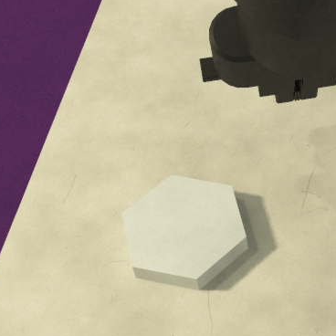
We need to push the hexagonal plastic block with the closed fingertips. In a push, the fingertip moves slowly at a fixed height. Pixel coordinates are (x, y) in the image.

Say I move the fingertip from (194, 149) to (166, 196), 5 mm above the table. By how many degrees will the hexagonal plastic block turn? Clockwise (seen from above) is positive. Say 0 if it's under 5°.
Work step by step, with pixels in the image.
In the image, it goes mostly down.
The center of mass is at (185, 230).
The push's line passes left of the center of mass.
Pushing down, left of the center of mass, turns it counterclockwise.
Answer: -21
